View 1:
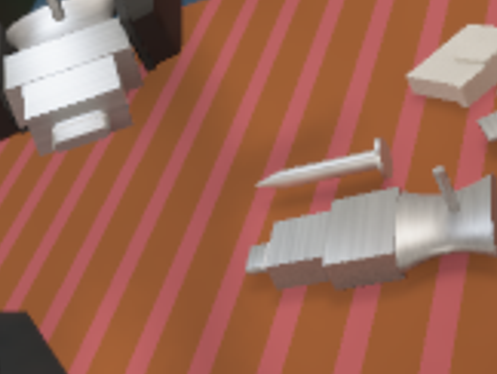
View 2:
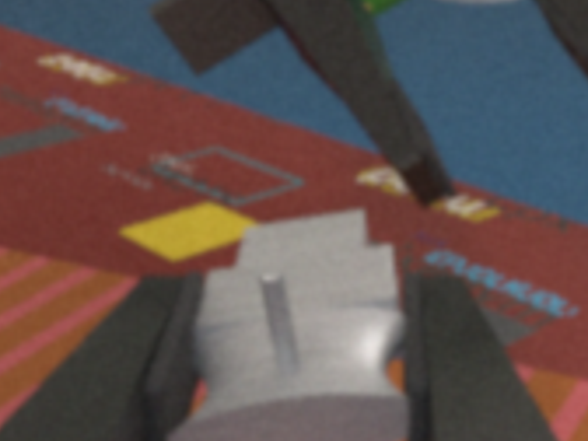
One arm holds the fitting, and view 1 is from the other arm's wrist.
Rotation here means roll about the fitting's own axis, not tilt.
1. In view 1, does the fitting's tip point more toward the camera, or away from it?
toward
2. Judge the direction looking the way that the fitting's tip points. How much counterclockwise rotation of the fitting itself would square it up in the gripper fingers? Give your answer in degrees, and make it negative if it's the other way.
-8.8
